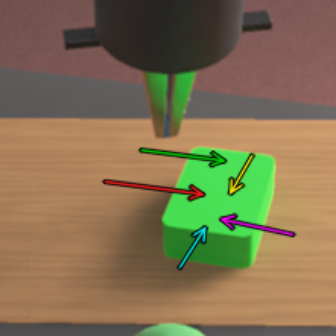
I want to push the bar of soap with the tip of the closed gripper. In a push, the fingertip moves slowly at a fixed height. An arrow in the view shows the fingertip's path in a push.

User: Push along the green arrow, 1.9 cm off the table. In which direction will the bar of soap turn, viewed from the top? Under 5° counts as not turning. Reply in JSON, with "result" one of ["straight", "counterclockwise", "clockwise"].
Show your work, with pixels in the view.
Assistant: The push goes from (141, 150) to (223, 160).
In the view, it goes mostly right.
The center of mass is at (220, 204). Projected to the push's height, it's at (220, 195).
The push's line passes above the center of mass.
Pushing right, above the center of mass, turns it clockwise.
Answer: {"result": "clockwise"}
